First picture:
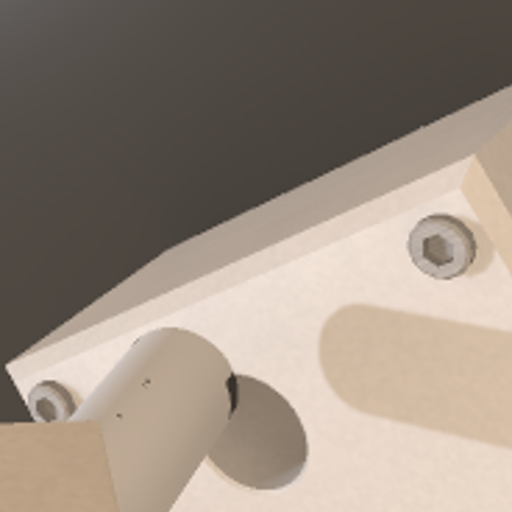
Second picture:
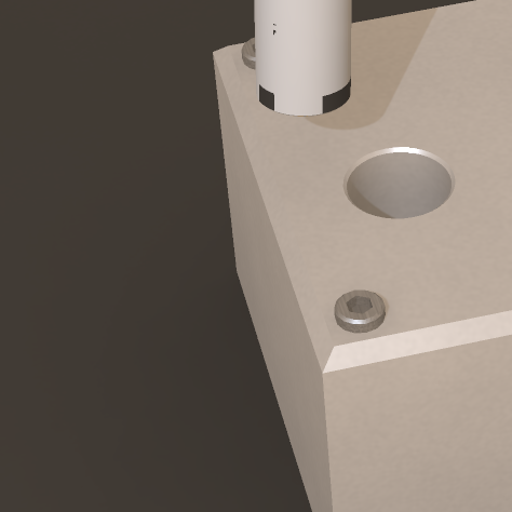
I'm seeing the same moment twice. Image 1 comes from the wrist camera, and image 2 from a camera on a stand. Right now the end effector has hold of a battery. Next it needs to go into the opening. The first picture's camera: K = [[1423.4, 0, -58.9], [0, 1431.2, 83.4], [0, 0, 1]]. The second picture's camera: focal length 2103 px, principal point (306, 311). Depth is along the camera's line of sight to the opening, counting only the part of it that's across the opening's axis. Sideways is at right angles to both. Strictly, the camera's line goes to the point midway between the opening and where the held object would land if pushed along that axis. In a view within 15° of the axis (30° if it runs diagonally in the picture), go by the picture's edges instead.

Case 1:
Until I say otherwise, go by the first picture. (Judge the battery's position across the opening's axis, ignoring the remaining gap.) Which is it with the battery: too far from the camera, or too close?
Too close to the camera, 7.6 mm.

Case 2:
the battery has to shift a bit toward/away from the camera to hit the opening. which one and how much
away, 7.6 mm

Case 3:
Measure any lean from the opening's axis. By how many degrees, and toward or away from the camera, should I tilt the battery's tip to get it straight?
5 degrees, toward the camera.
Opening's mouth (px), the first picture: (247, 434)
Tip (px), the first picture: (182, 380)
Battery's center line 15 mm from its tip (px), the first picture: (117, 465)
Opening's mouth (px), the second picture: (399, 182)
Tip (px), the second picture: (303, 95)
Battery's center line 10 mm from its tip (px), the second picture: (303, 14)
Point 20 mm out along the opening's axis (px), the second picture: (393, 37)
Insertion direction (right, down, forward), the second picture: [0.06, 0.73, 0.68]
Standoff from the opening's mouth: 10.8 mm
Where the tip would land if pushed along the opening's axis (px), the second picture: (309, 170)
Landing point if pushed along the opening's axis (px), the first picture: (237, 332)
